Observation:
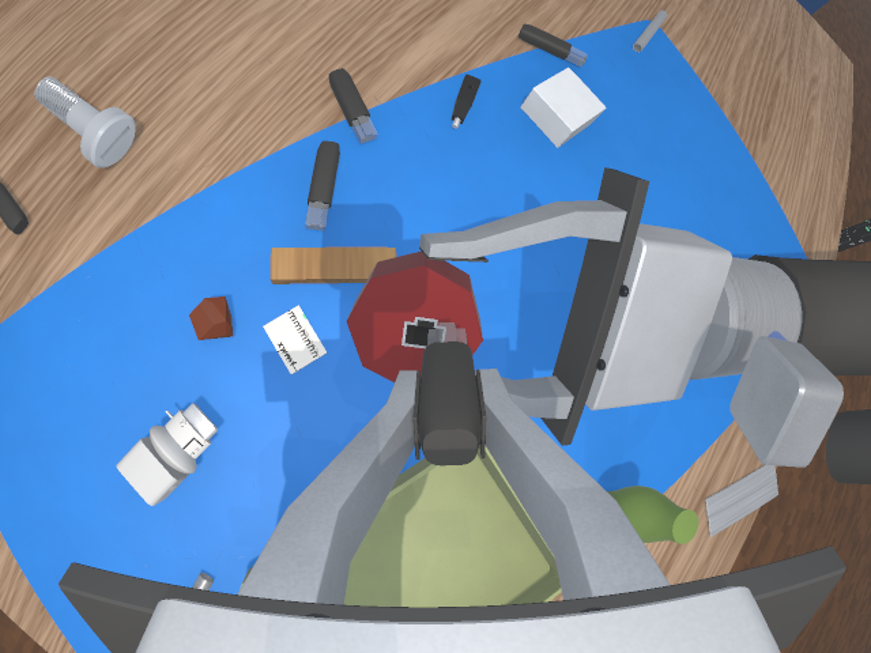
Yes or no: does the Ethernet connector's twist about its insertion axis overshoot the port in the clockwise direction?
No
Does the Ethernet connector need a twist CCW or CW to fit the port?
It needs a 9.7° twist CW.
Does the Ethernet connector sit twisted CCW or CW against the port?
It sits twisted 9.7° CCW.
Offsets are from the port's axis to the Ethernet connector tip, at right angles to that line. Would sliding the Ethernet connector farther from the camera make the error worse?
No
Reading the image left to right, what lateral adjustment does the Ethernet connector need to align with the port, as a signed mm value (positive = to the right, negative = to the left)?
-7.7 mm
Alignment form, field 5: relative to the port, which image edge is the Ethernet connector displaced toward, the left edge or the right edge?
Right edge
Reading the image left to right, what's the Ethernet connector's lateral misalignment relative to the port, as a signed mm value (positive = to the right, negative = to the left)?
+7.7 mm
